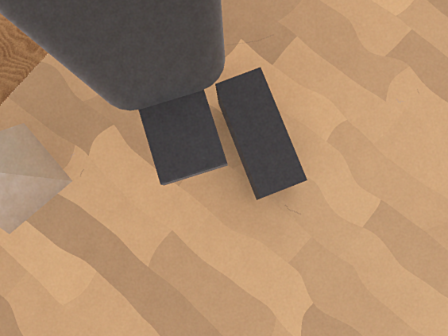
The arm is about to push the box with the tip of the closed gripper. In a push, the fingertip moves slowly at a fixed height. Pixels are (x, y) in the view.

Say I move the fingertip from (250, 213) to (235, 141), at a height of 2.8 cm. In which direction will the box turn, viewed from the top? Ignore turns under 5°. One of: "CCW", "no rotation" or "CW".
no rotation
